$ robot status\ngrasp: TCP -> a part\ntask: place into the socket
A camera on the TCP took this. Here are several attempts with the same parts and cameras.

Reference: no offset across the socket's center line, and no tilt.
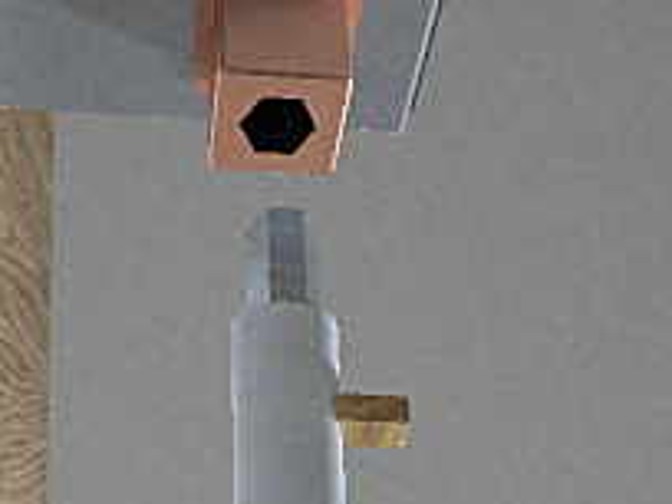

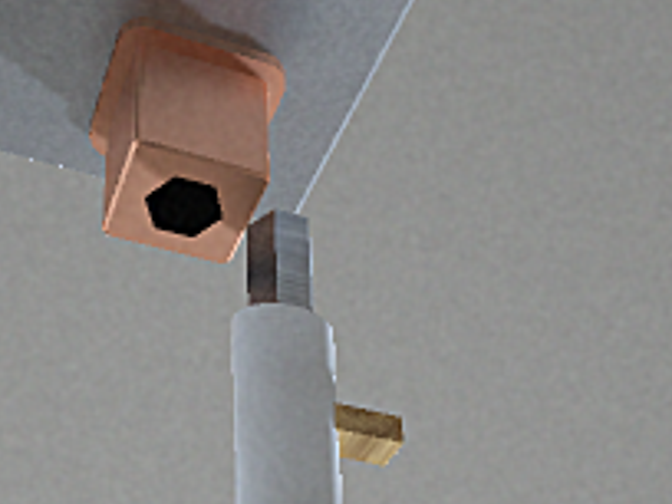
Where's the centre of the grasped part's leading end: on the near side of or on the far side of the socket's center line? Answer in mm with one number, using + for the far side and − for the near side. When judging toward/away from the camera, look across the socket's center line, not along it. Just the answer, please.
3
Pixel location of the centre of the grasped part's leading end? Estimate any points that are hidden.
(279, 233)

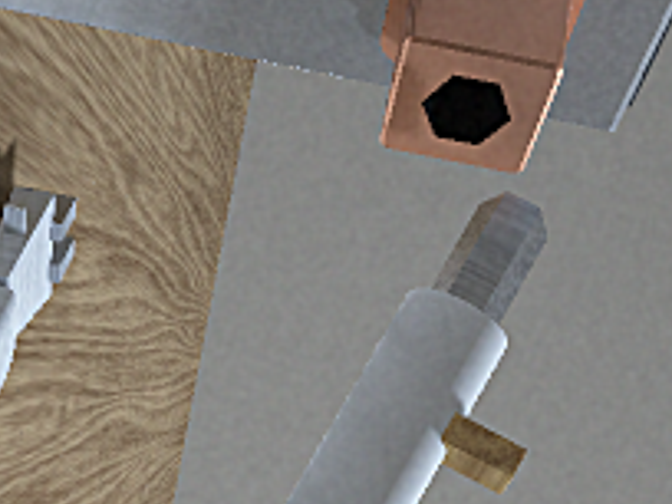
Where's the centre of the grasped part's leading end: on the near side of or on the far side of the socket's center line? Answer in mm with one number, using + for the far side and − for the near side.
7
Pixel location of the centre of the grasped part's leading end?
(515, 218)

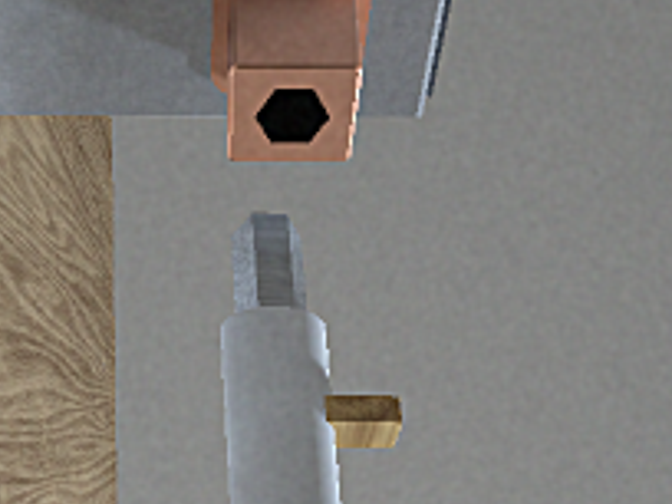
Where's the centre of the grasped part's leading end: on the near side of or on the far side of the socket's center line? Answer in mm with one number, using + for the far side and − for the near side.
-2
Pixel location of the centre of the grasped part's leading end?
(266, 235)

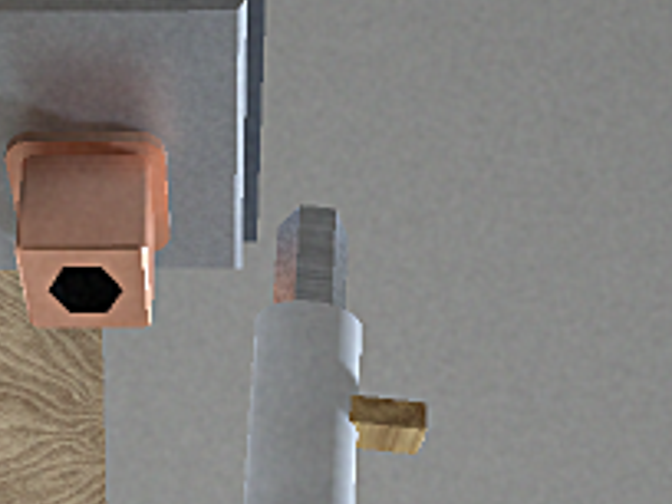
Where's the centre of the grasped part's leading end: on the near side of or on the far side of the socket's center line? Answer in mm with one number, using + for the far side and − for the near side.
-12
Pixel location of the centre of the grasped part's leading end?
(313, 228)

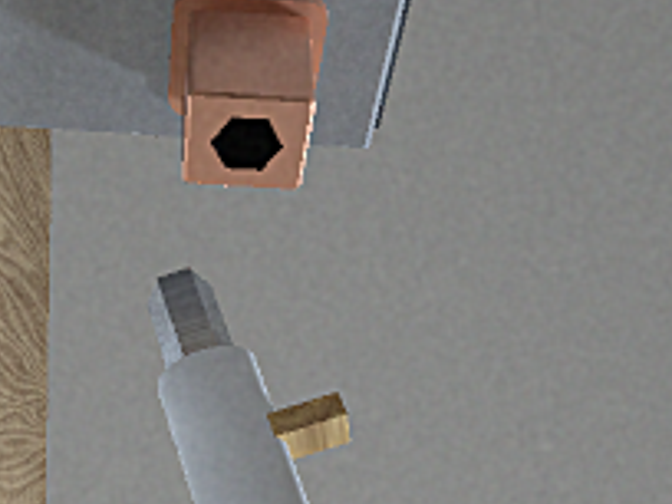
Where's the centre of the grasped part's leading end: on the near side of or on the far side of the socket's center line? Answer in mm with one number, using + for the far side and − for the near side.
0
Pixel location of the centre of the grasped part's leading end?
(178, 293)

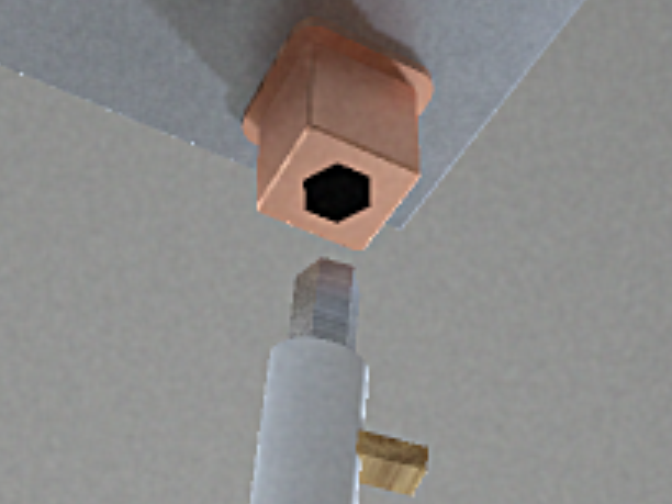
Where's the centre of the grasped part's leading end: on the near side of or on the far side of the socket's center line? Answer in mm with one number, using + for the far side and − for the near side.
2
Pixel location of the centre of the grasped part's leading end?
(328, 283)

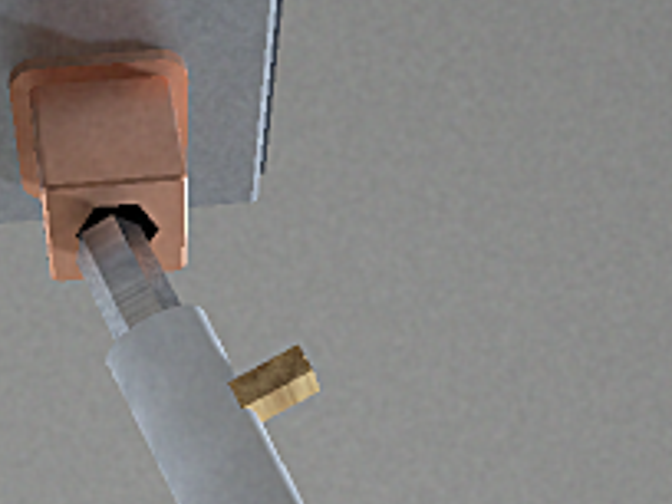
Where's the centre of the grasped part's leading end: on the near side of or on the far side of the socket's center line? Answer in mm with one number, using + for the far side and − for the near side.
0
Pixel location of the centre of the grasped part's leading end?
(106, 241)
